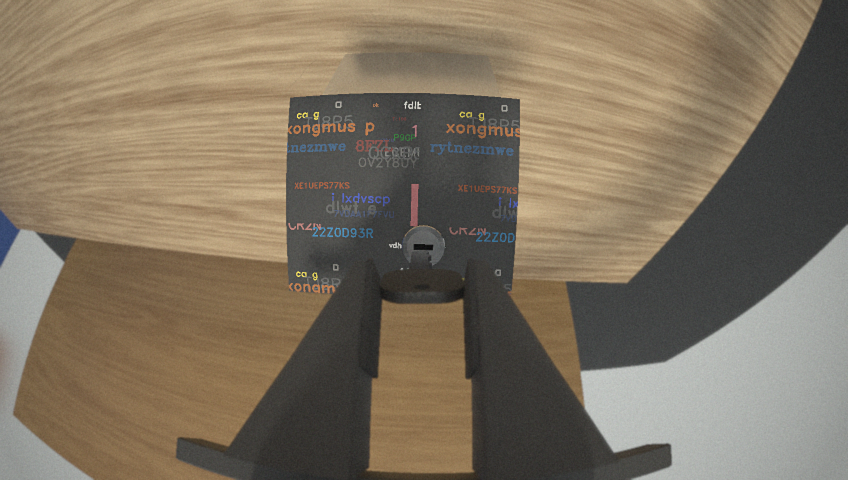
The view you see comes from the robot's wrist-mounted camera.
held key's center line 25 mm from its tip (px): (422, 269)
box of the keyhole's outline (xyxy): [413, 243, 433, 250]
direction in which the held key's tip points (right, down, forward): [-0.01, -0.17, 0.99]
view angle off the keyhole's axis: 10 degrees

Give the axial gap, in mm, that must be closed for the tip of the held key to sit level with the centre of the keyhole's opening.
Unclear when looking along the axis: roughly 8 to 23 mm. A side view would settle it.
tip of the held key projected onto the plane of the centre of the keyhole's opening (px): (422, 246)

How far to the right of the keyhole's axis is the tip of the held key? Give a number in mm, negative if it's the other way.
0

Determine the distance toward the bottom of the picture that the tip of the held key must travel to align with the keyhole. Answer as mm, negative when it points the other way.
0

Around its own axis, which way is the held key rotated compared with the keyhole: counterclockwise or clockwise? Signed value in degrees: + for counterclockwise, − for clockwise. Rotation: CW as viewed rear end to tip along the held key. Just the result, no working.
2
